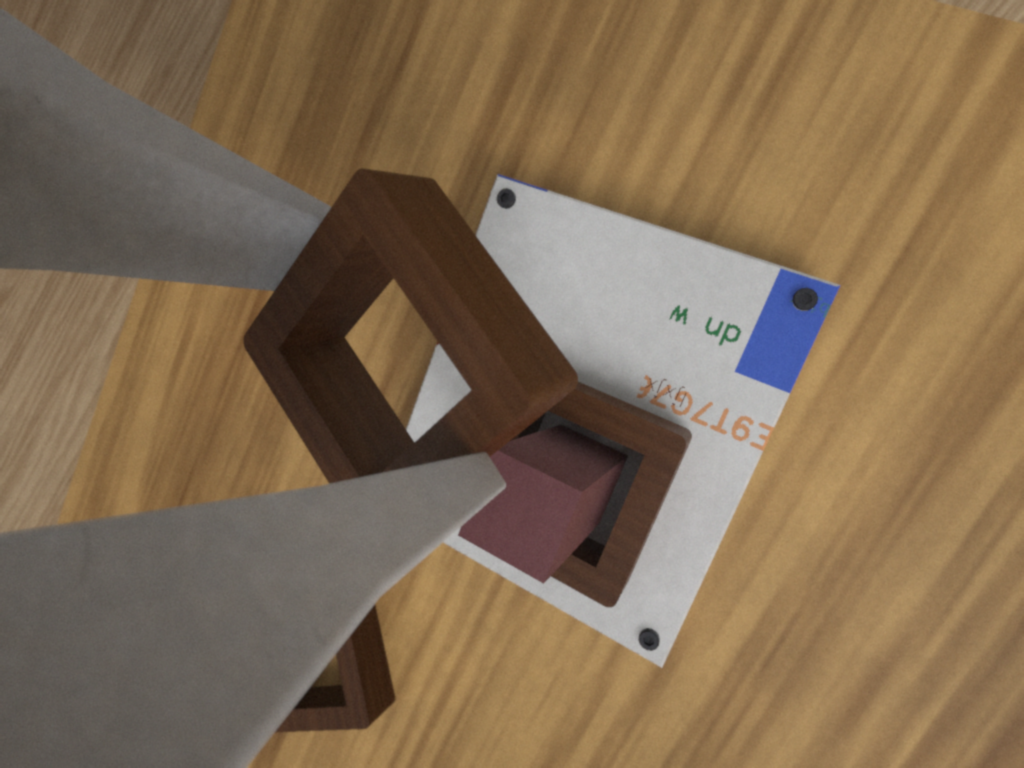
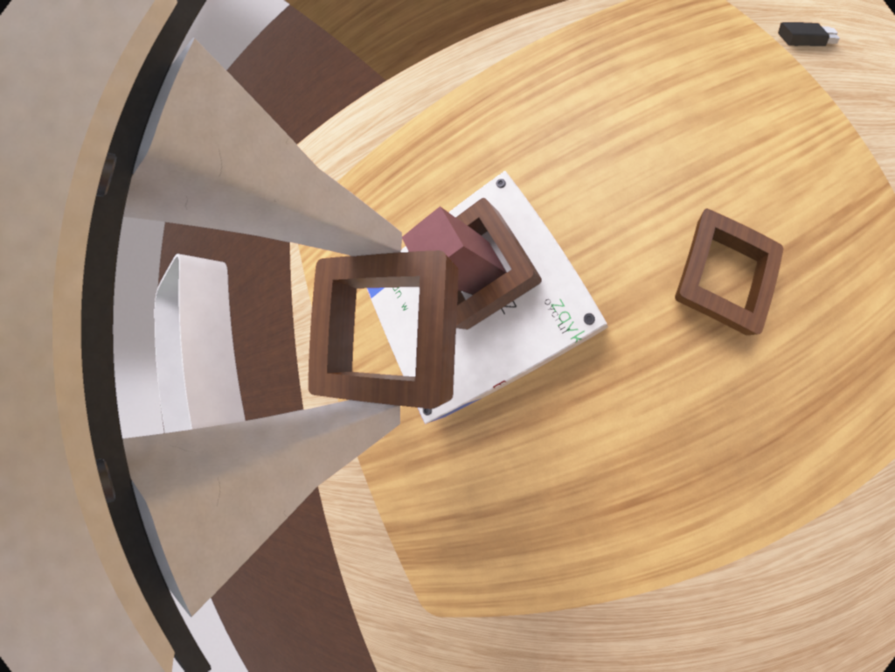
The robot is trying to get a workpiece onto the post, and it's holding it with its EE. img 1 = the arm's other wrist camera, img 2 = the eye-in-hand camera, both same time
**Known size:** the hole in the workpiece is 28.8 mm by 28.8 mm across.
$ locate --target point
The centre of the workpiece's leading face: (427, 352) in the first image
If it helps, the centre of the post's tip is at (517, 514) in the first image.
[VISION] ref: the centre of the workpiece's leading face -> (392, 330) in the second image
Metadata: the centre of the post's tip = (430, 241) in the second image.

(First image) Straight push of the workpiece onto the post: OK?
No. Swing the workpiece's rear end 6.2° toward the top of the picture and 12.6° nearer to the camera, pivoting on its leading end. Roll it 30.9° anticlockwise, as seen from its rear end. Shift the workpiece 32.8 mm toward the bottom of the picture and 4.7 mm nearer to the camera. Then push it straight on.
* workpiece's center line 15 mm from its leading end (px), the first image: (367, 366)
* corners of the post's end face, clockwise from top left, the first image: (491, 447), (581, 492), (543, 583), (457, 535)
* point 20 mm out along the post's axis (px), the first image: (472, 544)
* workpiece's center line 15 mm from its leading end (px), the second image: (371, 327)
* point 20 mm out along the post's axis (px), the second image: (396, 223)
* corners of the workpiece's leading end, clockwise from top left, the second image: (341, 269), (459, 264), (453, 402), (334, 390)
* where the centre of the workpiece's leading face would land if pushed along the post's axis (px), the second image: (409, 332)
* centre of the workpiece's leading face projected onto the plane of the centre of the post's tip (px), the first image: (451, 353)
